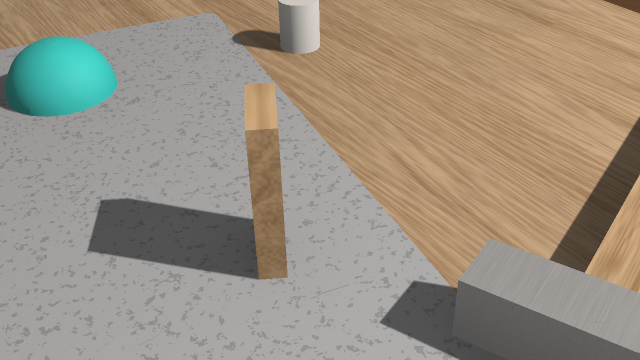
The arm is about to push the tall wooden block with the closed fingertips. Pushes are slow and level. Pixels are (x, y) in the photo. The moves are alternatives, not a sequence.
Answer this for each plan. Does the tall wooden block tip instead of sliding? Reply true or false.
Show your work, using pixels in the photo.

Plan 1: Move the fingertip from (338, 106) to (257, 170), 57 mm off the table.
Center of mass: (266, 183)
The push is 57 mm up, and the edge of the base is 7 mm past the center of mass.
Tipping takes table friction over about 0.1, and most tables have more.
Answer: true

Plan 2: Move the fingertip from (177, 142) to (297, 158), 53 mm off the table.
Center of mass: (266, 183)
The push is 53 mm up, and the edge of the base is 7 mm past the center of mass.
Tipping takes table friction over about 0.1, and most tables have more.
Answer: true
